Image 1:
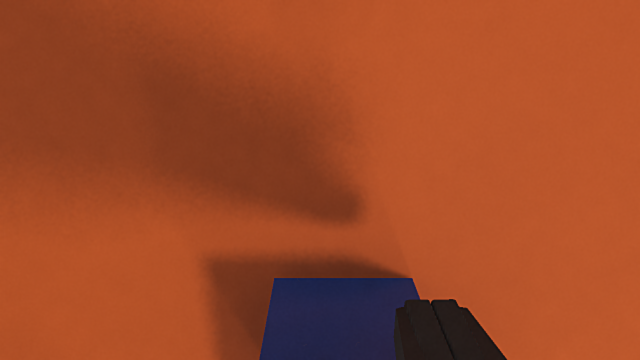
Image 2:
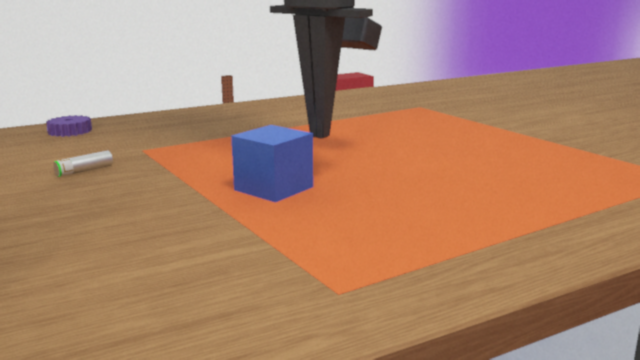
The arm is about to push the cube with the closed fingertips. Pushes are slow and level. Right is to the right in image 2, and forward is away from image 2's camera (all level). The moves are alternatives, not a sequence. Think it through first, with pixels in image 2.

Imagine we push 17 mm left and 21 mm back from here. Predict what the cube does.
Center of mass: [273, 162]
Path: [319, 136] to [299, 143]
Looking along the push, its line passes 17 mm left of the center of mass.
Pushing on the left turns it clockwise.
Answer: It slides, and turns clockwise by about 15° (seen from above).

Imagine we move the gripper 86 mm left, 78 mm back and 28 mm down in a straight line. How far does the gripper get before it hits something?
Path of the gripper's tip: [319, 136] to [205, 199]
Height above the table: 39 mm to 12 mm
After 13 mm, a finger hits the cube at [297, 130].
Answer: About 13 mm
